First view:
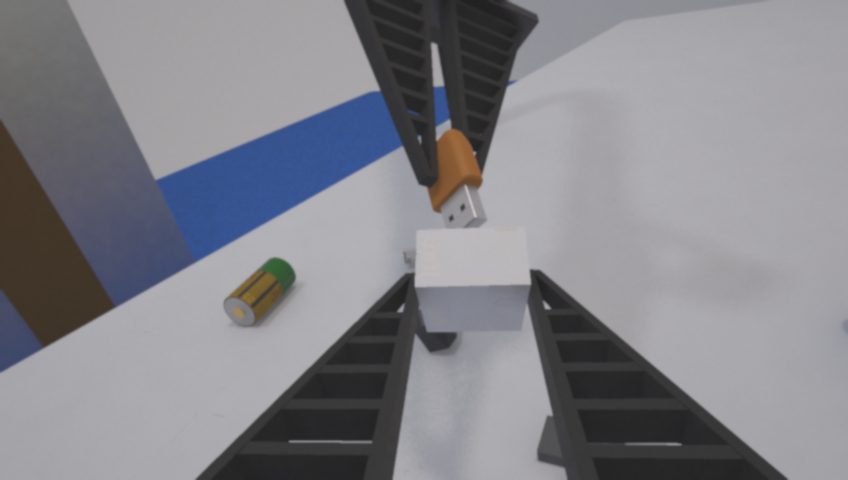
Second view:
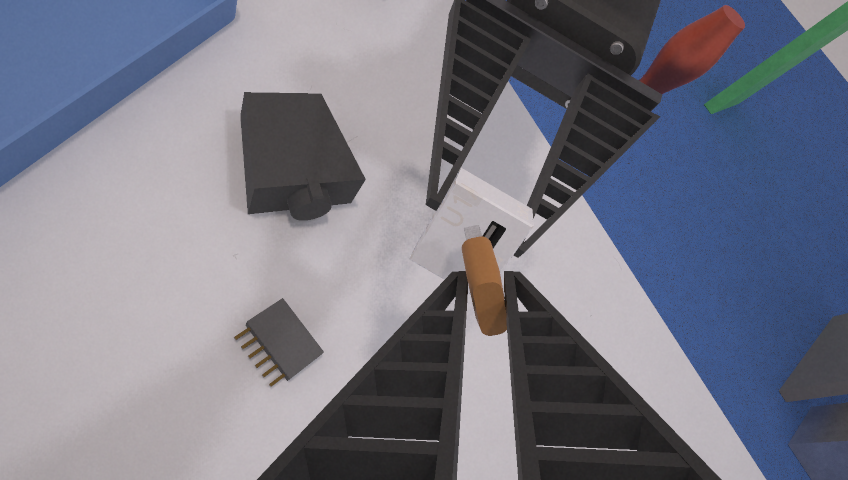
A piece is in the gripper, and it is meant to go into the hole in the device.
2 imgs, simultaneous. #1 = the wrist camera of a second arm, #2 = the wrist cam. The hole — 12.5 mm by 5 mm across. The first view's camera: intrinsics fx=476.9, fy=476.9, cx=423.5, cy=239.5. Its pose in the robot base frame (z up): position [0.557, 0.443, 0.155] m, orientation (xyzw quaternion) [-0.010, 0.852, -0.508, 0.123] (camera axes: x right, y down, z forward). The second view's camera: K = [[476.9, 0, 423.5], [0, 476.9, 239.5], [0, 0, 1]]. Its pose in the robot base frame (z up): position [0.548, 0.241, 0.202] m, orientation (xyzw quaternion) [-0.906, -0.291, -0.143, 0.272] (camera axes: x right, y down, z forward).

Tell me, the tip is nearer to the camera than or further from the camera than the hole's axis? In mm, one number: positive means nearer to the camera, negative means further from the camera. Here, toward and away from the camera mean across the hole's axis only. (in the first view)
-1
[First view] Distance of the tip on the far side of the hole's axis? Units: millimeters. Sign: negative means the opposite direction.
1
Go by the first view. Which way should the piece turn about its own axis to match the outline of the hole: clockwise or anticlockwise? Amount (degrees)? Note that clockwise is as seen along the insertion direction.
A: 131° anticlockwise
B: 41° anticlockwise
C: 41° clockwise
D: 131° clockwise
C
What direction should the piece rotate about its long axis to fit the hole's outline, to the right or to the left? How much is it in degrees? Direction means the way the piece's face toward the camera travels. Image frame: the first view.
Left, 41°
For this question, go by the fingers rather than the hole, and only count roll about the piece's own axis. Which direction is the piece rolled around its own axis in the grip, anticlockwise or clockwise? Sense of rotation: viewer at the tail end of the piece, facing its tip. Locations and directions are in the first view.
Anticlockwise
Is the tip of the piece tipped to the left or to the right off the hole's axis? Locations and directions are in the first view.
Right
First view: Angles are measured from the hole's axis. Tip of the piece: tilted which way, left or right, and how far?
13° to the right
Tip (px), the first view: (468, 231)
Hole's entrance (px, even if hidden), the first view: (453, 249)
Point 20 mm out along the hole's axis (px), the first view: (453, 189)
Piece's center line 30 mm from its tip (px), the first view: (443, 151)
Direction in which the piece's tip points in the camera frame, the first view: [0.20, 0.83, -0.52]
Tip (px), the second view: (474, 243)
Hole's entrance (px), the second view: (488, 240)
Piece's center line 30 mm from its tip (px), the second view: (490, 305)
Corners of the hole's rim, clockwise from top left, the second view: (492, 220), (506, 228), (485, 260), (471, 252)
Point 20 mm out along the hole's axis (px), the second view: (484, 269)
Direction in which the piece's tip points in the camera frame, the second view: [-0.03, -0.48, 0.88]
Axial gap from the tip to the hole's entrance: 6 mm
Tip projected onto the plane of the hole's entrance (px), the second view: (476, 236)
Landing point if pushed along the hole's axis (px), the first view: (468, 250)
